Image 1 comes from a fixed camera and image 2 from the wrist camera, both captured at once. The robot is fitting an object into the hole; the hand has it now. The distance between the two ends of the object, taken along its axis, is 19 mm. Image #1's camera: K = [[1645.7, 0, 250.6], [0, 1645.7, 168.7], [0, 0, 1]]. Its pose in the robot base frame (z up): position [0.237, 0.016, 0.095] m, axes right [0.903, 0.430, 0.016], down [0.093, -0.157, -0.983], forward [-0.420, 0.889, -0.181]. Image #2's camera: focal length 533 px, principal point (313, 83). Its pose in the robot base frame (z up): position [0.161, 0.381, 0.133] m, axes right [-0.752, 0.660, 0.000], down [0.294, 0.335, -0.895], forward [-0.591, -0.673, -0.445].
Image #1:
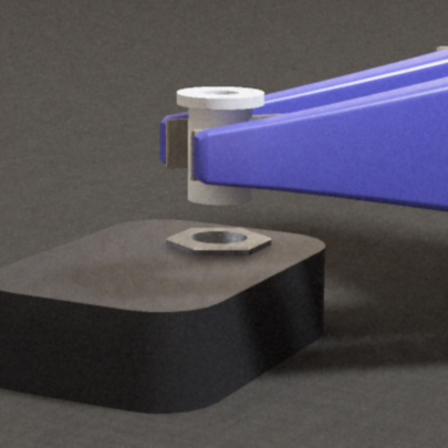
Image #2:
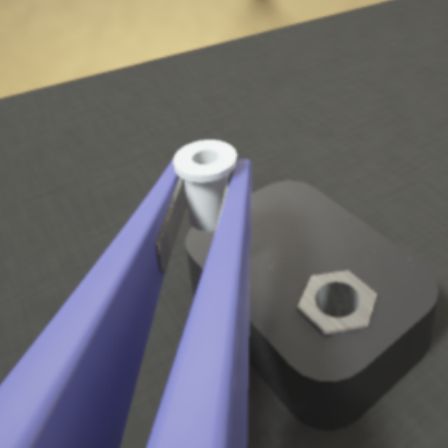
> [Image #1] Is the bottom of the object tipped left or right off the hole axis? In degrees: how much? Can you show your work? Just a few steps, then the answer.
Bottom at (219, 198)
10 mm back along its center line: (220, 144)
If it were straight, that would be at (220, 144)
The difference has a component of 0.3 px left
At about 5.56 px/mm, that's 0.3 / 5.56 = 0.1 mm
Its tail end leans asin(0.1 / 10) = 1° that way, so its bottom points right
Answer: Right, 1°
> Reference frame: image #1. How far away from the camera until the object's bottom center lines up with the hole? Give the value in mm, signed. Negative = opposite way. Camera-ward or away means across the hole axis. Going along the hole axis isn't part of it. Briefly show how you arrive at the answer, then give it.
Image #1: bottom at (219, 198), hole at (218, 237)
Image #2: bottom at (210, 216), hole at (337, 299)
Let g be the gap along the axis, d the offset away from image #1's camera, and s the offset to the right in image #1
s ≈ 0.1 mm
In image #1 it looks 7.0 mm out along the axis: 0.98 g + 0.22 d = 7.0
In image #2 it looks -34.9 mm across the axis (right is positive): 0.95 d - 0.32 s = -34.9
Solving: g = 15.4 mm, d = -36.7 mm
Answer: 36.7
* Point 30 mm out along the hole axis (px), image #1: (220, 92)
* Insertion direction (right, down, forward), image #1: [-0.02, 0.98, 0.18]
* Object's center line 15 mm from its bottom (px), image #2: (206, 171)
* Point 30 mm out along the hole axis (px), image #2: (339, 208)
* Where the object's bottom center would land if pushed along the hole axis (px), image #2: (215, 259)
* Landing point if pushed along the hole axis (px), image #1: (218, 282)
